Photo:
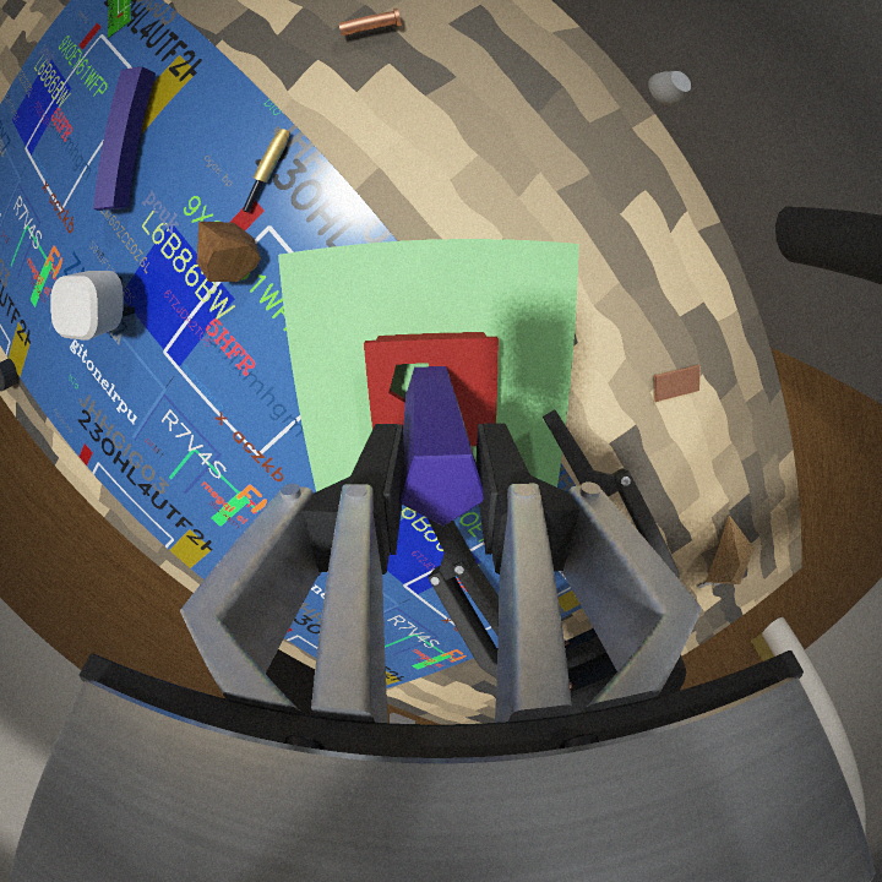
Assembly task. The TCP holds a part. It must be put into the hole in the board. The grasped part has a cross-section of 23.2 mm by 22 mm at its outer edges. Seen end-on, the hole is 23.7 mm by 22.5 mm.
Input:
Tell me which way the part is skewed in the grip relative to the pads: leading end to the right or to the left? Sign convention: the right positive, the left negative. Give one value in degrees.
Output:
-3

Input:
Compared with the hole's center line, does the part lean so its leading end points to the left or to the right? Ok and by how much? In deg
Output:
2° left

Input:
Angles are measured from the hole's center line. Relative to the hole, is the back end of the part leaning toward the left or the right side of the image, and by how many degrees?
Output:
Toward the right side, 2 degrees

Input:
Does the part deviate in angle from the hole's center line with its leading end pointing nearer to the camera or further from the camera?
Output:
further

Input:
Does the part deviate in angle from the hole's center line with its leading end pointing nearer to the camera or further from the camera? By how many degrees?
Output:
2° further
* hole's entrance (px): (413, 384)
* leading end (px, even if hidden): (430, 386)
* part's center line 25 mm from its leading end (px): (432, 405)
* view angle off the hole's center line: 19°
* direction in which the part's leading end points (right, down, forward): [-0.06, -0.43, 0.90]
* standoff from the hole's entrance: 2 mm
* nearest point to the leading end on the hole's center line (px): (412, 385)
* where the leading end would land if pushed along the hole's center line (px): (430, 385)
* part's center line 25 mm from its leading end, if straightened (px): (430, 407)
